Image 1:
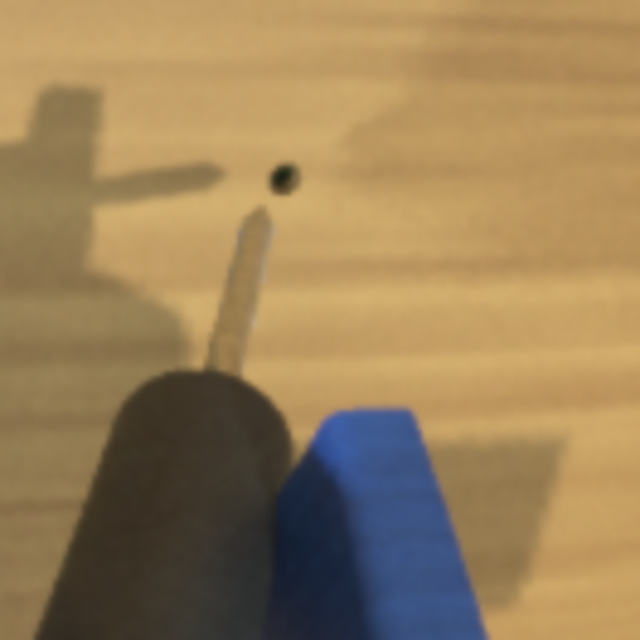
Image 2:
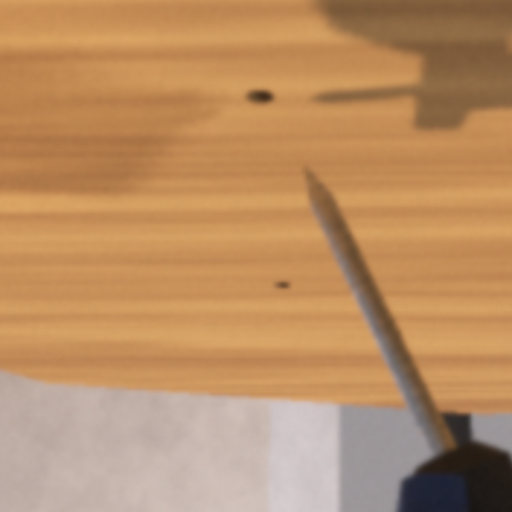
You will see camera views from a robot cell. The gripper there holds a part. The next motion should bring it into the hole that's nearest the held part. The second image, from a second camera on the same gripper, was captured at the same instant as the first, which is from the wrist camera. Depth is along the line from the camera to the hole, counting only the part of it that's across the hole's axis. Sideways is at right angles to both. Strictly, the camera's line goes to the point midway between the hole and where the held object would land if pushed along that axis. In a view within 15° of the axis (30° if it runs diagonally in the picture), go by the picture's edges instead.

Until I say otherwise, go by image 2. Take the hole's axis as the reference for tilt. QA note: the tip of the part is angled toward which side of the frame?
Left

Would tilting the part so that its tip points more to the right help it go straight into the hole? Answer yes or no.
yes

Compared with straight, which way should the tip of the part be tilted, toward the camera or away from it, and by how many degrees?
Toward the camera, 2°

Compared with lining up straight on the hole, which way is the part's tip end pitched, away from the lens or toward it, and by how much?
Away from the lens, 2°

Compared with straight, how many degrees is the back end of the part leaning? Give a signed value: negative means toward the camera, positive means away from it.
-2°

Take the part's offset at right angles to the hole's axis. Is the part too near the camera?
No

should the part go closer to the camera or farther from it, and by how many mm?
closer to the camera, 1 mm

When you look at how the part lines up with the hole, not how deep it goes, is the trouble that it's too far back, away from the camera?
Yes

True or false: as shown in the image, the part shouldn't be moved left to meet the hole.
False

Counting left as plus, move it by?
4 mm

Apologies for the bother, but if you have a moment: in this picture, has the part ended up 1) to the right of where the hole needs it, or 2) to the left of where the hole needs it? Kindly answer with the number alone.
1
